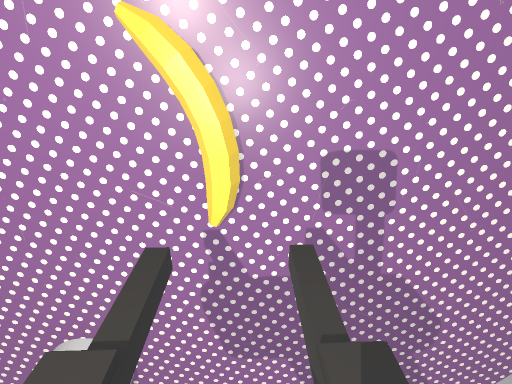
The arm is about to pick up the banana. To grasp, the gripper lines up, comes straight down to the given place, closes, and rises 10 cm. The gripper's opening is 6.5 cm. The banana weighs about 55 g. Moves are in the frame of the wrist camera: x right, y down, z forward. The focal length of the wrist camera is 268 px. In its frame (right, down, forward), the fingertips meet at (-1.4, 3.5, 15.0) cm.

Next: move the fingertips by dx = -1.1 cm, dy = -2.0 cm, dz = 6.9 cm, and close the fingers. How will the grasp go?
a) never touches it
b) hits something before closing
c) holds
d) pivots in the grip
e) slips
c

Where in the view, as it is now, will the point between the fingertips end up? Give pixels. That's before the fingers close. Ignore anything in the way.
(224, 210)

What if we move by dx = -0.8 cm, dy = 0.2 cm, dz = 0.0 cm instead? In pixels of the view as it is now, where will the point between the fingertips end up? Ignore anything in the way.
(216, 258)

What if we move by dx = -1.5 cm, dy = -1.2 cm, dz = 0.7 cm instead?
(206, 232)

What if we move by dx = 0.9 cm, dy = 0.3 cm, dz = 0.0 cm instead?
(247, 260)

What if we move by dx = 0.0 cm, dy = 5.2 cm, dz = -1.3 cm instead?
(228, 363)

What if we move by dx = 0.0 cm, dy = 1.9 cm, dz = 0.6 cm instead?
(231, 285)

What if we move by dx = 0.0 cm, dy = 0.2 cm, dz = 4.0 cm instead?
(236, 243)

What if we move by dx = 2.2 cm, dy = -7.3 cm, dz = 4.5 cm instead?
(266, 139)

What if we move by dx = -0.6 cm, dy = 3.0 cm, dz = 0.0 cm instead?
(220, 307)
